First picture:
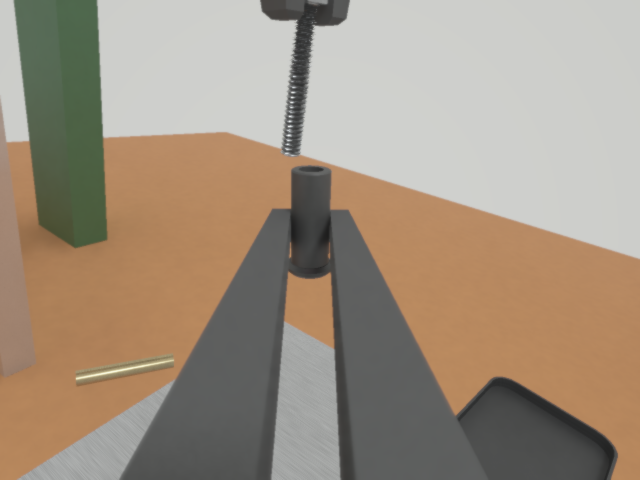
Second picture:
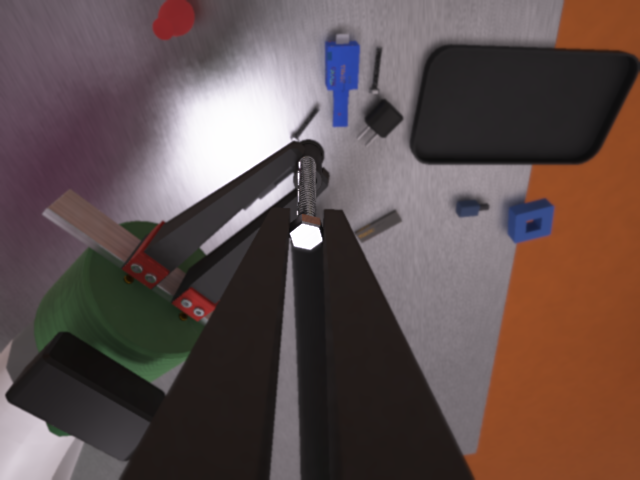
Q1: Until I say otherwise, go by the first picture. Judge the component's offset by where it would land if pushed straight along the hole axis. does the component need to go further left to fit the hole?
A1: no

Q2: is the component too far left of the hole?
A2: yes

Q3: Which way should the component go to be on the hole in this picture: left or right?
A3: right

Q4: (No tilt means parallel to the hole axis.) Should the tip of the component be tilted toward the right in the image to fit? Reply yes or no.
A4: yes

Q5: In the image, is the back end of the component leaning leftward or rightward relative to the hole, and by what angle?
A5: Rightward, 7°

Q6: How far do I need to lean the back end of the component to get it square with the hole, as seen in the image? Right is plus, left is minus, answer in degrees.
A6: -7°

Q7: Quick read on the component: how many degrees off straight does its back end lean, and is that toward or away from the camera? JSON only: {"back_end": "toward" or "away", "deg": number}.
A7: {"back_end": "toward", "deg": 6}

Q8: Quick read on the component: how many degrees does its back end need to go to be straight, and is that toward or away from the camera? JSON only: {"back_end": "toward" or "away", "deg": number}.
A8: {"back_end": "away", "deg": 6}

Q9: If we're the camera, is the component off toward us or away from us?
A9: away from us

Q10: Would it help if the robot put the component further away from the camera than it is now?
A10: No

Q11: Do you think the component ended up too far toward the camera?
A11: No
